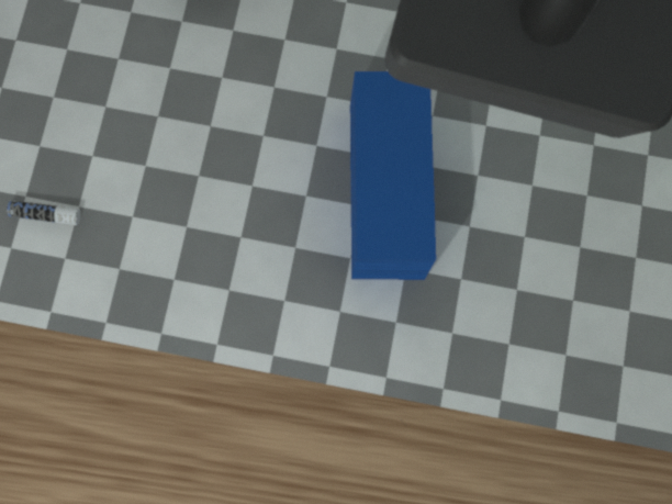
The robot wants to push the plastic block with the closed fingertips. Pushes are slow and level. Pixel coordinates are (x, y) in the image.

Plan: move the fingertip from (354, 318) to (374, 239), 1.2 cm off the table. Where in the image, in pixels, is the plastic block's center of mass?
(390, 177)

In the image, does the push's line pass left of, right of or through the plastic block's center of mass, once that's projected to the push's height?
Through it

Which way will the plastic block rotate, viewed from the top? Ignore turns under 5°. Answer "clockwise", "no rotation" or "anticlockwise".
no rotation
